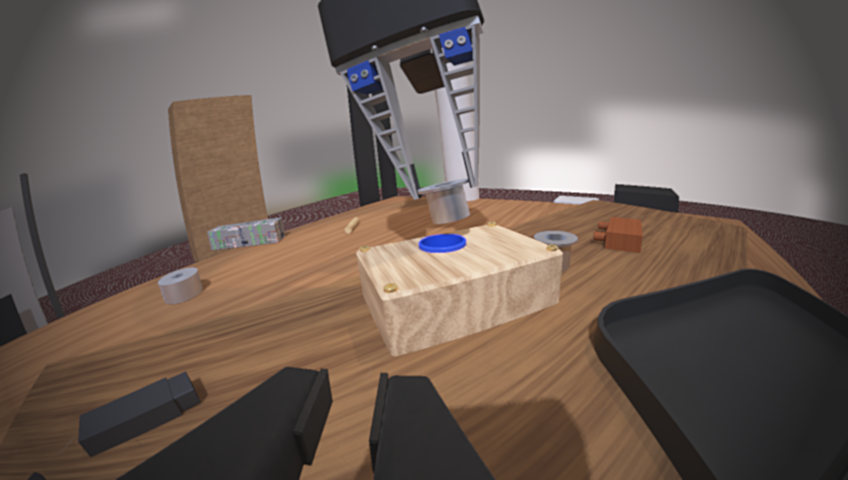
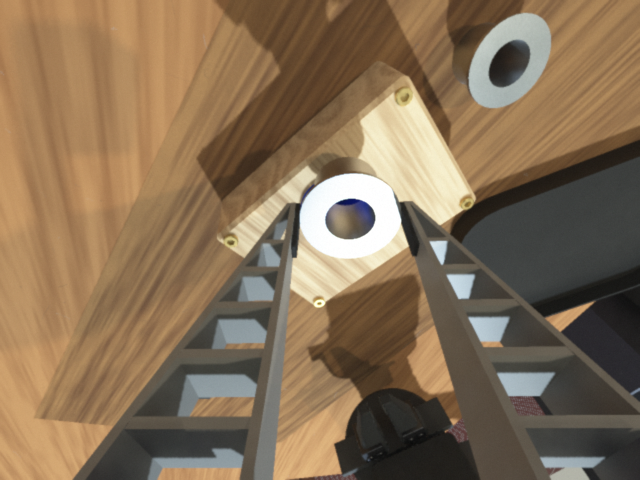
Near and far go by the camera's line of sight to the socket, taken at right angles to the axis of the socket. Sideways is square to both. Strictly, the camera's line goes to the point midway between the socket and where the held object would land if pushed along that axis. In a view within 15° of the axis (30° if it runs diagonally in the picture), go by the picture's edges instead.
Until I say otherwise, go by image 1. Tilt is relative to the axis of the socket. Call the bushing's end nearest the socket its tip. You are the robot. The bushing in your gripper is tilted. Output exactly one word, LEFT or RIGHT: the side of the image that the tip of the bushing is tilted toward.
RIGHT
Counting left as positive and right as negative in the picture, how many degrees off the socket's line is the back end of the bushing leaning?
9°
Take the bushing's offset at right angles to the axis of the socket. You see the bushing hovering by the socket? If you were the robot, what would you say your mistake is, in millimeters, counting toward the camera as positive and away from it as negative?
-15.7 mm
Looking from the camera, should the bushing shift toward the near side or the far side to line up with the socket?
Near side
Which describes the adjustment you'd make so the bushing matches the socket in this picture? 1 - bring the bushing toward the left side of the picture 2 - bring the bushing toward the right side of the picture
1
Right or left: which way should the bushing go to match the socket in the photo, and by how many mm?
Left, 6.7 mm
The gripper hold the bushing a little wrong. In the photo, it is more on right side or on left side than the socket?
Right side
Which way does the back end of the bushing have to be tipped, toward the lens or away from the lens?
Toward the lens
